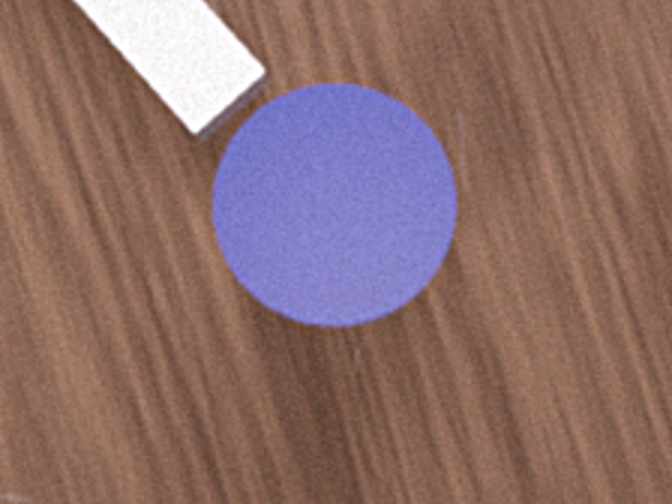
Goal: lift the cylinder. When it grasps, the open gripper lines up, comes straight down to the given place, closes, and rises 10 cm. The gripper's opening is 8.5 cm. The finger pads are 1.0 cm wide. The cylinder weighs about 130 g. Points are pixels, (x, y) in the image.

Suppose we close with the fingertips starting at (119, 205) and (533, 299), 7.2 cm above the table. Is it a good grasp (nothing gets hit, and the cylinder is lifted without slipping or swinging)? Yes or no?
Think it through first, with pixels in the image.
Way in: clear.
The fingers overlap it by 2.4 cm from their tips.
Width at the pads: 4.2 cm
Once gripped, the pads press on it about 5° from head-on.
Weight: about 130 g
Center of mass: (341, 227), 0.7 cm horizontally from the middle of where it's gripped
The pads can hold that.
Answer: Yes
